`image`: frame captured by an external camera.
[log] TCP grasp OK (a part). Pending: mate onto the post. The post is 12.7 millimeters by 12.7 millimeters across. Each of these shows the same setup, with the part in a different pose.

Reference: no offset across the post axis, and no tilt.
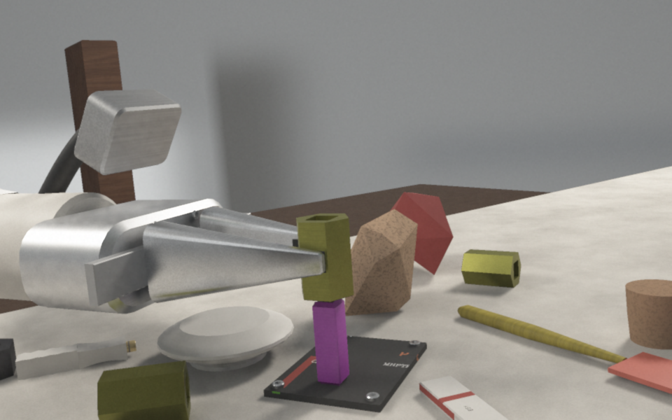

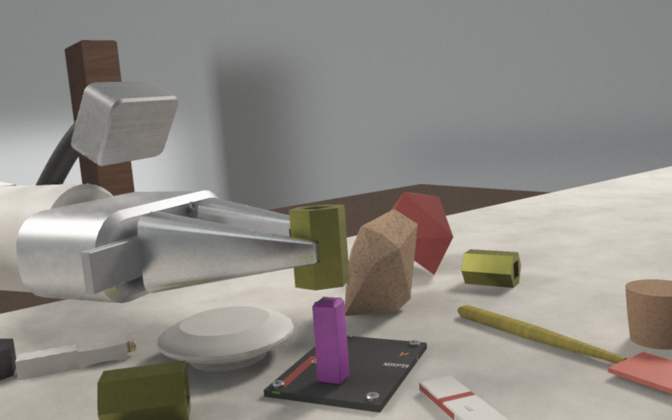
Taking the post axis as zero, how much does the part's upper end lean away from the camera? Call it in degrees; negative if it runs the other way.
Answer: 3

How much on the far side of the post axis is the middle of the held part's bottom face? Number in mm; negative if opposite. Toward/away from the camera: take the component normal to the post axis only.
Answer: 1.5

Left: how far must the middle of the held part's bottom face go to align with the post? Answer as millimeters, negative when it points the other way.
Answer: -2.0
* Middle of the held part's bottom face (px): [322, 284]
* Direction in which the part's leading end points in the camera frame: [0.07, 0.99, 0.09]

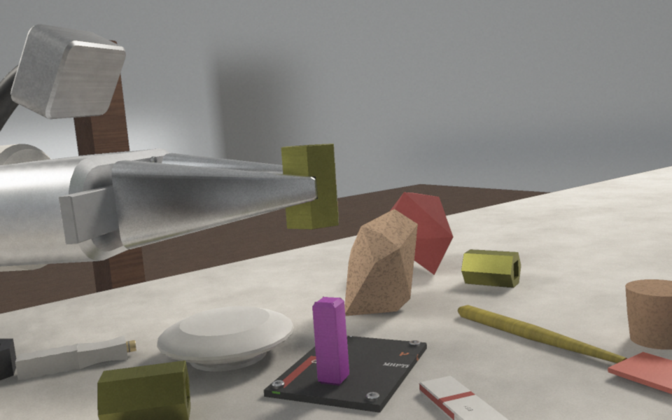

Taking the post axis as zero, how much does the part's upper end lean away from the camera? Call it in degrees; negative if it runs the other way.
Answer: 1

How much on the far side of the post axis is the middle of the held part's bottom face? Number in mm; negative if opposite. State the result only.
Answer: -2.5

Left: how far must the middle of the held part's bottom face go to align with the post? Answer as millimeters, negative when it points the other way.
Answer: -4.4
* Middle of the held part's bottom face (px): [313, 224]
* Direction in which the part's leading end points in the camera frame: [0.06, 0.99, 0.13]

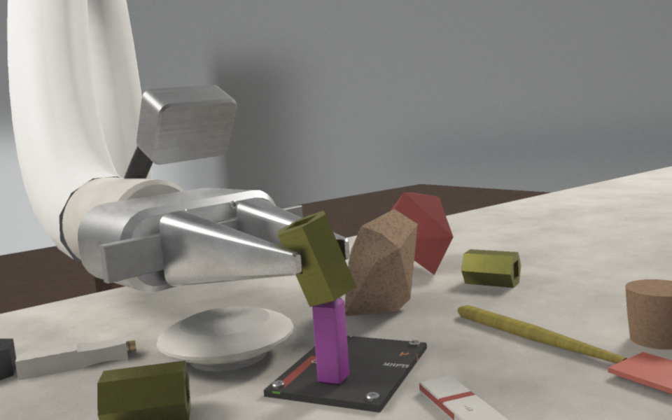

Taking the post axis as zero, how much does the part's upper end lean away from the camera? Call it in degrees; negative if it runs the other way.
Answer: 0

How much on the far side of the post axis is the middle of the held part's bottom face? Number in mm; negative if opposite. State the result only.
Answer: -3.5

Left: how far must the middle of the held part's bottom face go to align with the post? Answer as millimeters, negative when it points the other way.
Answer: 2.2
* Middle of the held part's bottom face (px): [332, 293]
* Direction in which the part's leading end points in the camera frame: [0.39, 0.91, 0.15]

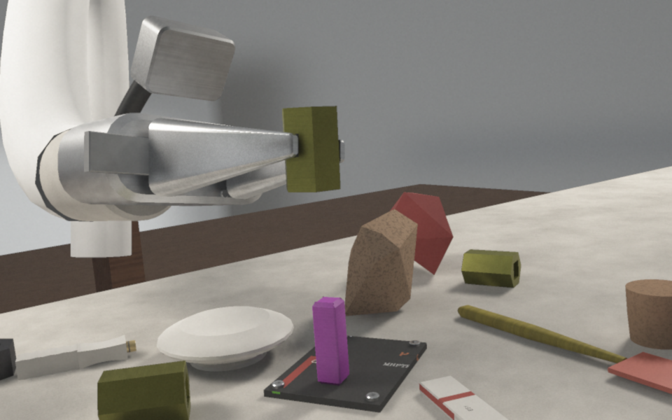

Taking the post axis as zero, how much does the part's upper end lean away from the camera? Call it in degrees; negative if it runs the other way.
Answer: 1

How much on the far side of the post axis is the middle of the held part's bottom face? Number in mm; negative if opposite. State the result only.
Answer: -6.3

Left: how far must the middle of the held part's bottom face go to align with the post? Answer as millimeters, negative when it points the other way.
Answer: -3.2
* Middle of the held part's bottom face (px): [313, 189]
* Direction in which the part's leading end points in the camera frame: [0.05, 0.99, 0.14]

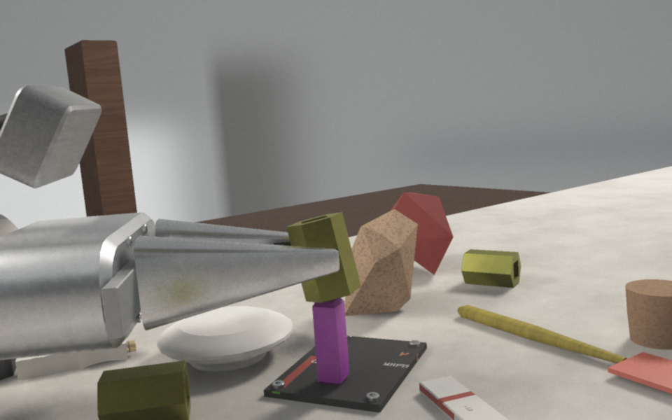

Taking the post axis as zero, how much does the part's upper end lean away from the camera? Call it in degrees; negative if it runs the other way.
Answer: 5

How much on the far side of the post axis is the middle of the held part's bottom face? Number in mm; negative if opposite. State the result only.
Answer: -1.6

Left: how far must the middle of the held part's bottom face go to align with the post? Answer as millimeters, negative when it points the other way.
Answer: 3.1
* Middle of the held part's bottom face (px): [333, 294]
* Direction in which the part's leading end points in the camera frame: [0.25, 0.97, 0.07]

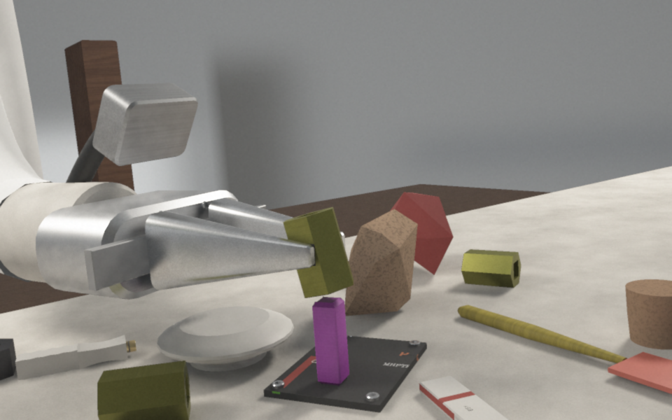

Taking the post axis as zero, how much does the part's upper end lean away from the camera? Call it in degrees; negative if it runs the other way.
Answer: 6

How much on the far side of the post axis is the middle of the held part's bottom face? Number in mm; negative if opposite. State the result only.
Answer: -1.8

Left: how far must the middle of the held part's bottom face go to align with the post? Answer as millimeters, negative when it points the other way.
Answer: 1.3
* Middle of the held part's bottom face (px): [329, 289]
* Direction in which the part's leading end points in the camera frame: [0.27, 0.96, 0.05]
